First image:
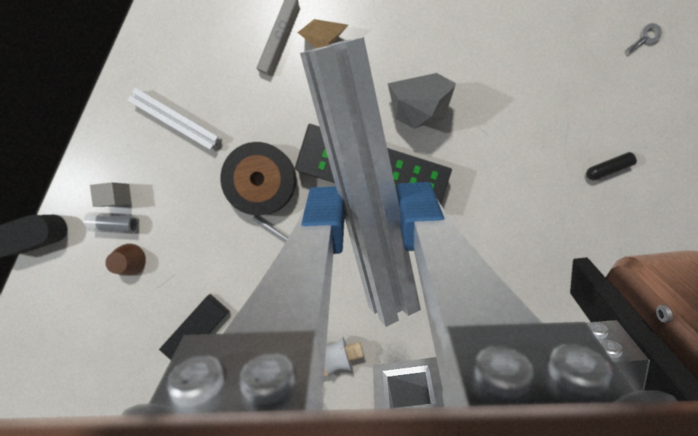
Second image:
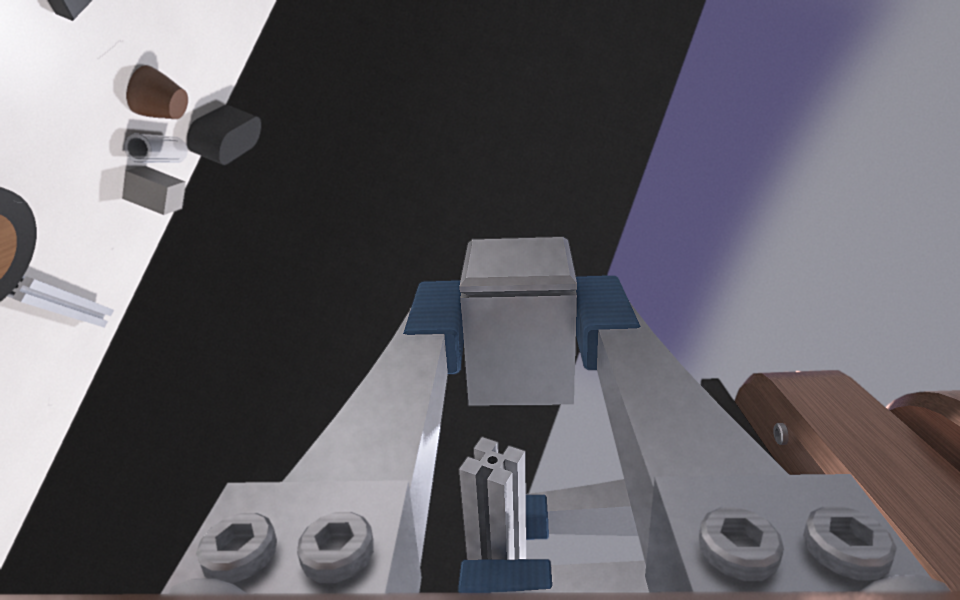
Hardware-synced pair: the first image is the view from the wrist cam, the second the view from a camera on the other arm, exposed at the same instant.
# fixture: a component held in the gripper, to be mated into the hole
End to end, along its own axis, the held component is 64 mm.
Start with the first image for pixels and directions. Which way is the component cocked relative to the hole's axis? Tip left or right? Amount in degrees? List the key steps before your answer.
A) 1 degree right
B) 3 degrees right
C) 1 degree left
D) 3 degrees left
Tip at [394, 308]
50 mm back along its center line: [347, 116]
If it were straight, that would be at [359, 114]
The difference has a component of 11.3 px left
At about 4.84 px/mm, that's 11.3 / 4.84 = 2.3 mm
Its rear end leans asin(2.3 / 50) = 3° that way, so its tip points right
Answer: B
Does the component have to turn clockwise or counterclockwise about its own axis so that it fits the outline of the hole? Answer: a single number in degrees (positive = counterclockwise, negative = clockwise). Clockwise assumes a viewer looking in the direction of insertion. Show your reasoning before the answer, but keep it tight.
Across its tip, its midline runs from [376, 316] to [410, 300]
Matched to the hole, that would run from [374, 311] to [413, 304]
So it's rolled about 24° counterclockwise
Answer: -24
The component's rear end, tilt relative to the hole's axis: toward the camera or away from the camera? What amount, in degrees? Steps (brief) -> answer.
If it were straight, the component would be seen about 52° from end-on
It's seen about 53° from end-on
Its rear end leans 53 - 52 = 1° away from the camera, so its tip points toward the camera
Answer: away, 1 degree
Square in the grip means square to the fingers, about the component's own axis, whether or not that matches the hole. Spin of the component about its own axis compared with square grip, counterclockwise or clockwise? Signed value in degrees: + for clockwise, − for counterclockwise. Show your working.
Across its tip, its midline runs from [376, 316] to [410, 300]
Square in the fingers, that would run from [374, 311] to [413, 304]
So it's rolled about 24° counterclockwise
Answer: -24
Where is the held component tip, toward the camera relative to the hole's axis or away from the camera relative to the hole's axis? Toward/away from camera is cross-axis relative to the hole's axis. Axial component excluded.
away
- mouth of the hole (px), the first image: [407, 386]
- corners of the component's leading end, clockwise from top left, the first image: [368, 306], [401, 291], [421, 309], [385, 327]
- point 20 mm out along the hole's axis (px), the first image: [397, 327]
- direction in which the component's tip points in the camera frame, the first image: [0.24, 0.88, 0.41]
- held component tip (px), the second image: [492, 460]
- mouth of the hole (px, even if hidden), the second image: [520, 374]
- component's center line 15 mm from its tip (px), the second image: [495, 510]
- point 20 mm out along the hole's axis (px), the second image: [522, 456]
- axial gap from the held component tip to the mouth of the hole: 21.0 mm
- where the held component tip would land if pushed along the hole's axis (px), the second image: [487, 374]
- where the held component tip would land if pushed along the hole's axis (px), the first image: [405, 368]
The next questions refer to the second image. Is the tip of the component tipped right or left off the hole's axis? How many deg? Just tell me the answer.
0 degrees
